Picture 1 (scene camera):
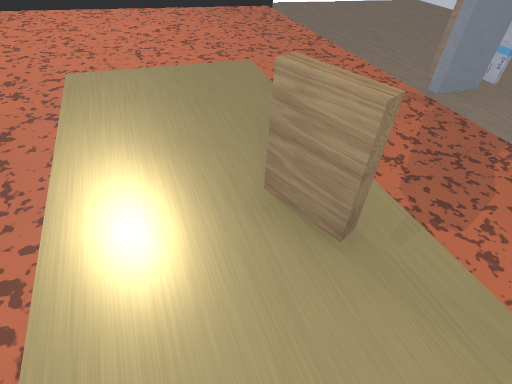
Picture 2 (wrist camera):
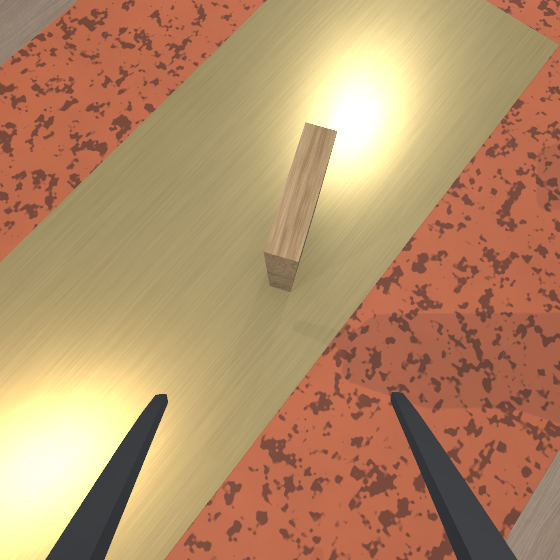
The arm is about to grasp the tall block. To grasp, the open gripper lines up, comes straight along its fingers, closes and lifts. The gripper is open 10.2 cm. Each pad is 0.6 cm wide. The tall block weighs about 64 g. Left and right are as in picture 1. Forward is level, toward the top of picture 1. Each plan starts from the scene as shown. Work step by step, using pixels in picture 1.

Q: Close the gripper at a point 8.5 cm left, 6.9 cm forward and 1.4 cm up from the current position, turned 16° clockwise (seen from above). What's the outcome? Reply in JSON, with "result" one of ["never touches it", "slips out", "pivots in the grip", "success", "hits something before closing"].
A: Open fingertips: (248, 87) and (366, 47)
Their height above the table: 9.4 cm
Way in: clear.
The fingers overlap it by 0.2 cm from their tips.
Width at the pads: 1.6 cm
Once gripped, the pads press on it head-on.
Weight: about 64 g
Center of mass: (318, 150)
The pads can hold that.
Answer: {"result": "success"}

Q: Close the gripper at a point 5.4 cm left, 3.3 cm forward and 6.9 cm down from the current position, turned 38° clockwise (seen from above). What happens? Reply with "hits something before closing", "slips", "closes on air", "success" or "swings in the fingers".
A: Open fingertips: (276, 243) and (413, 203)
Their height above the table: 1.1 cm
Way in: clear.
The fingers overlap it by 1.0 cm from their tips.
They meet a corner or a slope.
That's too steep for friction to hold.
Answer: slips

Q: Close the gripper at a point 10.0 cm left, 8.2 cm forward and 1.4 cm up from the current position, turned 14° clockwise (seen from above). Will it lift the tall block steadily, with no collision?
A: Open fingertips: (218, 74) and (335, 38)
Their height above the table: 9.5 cm
Way in: clear.
The fingers overlap it by 0.1 cm from their tips.
They meet a corner or a slope.
That's too steep for friction to hold.
Answer: No.

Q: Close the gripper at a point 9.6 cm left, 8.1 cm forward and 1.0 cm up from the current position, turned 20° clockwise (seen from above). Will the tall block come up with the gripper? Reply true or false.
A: Open fingertips: (221, 81) and (347, 48)
Their height above the table: 9.0 cm
Way in: clear.
The fingers overlap it by 0.7 cm from their tips.
Width at the pads: 1.6 cm
Once gripped, the pads press on it head-on.
Weight: about 64 g
Center of mass: (318, 150)
The pads can hold that.
Answer: true
